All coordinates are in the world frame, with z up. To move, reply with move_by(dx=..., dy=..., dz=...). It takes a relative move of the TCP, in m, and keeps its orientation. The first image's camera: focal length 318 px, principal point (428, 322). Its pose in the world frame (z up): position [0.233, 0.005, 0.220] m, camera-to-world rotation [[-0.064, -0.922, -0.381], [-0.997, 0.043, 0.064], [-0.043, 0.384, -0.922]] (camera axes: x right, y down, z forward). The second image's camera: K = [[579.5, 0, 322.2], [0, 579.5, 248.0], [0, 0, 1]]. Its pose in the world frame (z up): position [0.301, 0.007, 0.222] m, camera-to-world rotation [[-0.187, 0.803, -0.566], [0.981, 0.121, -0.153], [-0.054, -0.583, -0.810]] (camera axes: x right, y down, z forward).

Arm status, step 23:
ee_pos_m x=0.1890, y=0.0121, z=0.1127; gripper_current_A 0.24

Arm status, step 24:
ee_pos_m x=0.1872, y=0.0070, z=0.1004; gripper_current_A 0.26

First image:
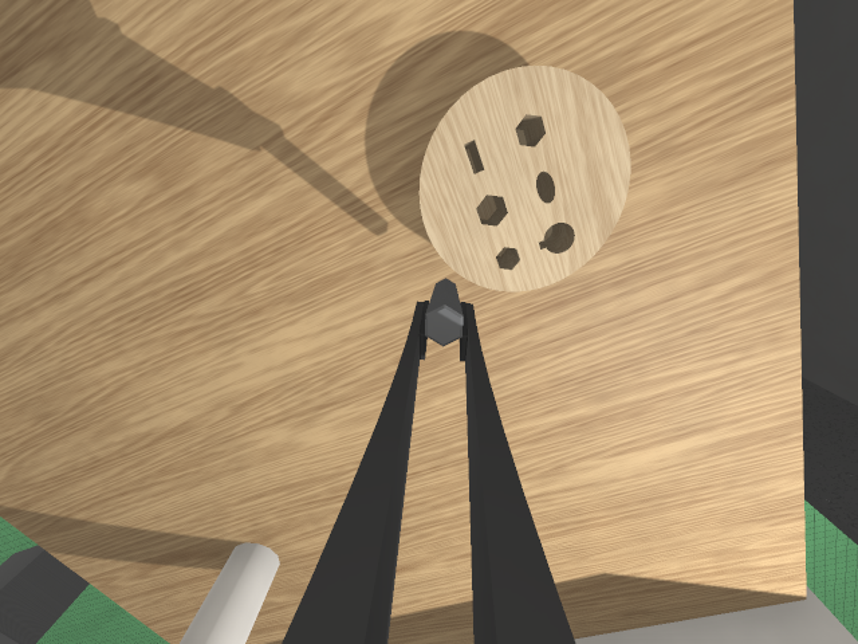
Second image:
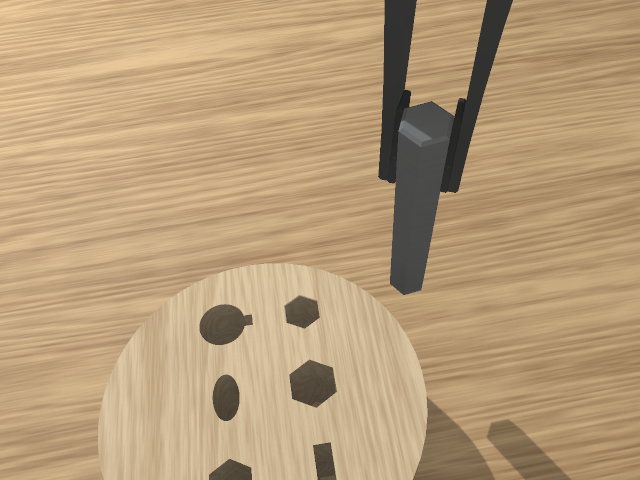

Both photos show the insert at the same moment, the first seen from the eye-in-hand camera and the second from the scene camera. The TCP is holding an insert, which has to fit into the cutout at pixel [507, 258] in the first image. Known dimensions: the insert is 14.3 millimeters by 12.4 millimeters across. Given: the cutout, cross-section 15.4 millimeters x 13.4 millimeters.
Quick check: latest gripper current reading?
0.26 A
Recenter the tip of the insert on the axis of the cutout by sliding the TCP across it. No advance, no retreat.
move_by(dx=0.0147, dy=-0.0401, dz=0.0000)
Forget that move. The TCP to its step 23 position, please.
move_by(dx=0.0018, dy=0.0051, dz=0.0123)
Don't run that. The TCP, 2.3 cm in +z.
move_by(dx=0.0000, dy=0.0000, dz=0.0230)
